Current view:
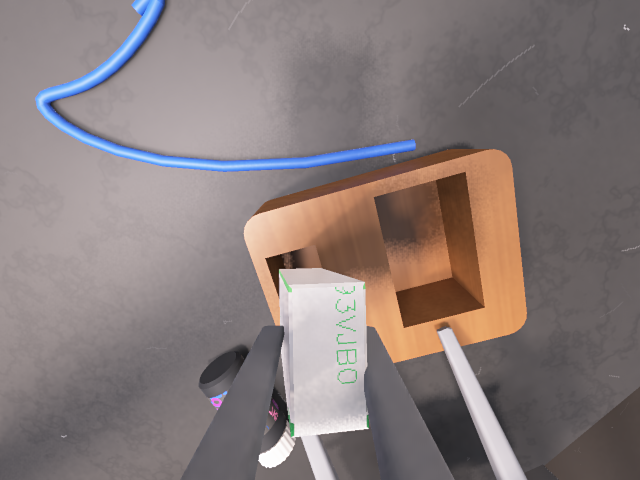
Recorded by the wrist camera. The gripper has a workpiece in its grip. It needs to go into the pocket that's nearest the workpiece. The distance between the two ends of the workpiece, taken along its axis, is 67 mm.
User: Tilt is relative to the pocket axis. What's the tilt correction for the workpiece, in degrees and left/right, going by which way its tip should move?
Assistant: 6° right
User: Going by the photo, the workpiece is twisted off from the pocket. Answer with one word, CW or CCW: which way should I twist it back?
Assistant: CCW
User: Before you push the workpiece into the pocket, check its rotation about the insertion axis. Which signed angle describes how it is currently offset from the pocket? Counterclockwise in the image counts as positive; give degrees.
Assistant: -16°
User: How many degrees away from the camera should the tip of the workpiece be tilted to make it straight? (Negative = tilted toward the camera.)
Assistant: -19°
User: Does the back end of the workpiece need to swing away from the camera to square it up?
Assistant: Yes
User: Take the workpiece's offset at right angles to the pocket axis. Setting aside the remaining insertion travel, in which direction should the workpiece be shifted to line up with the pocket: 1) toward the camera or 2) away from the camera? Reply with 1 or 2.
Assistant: 1
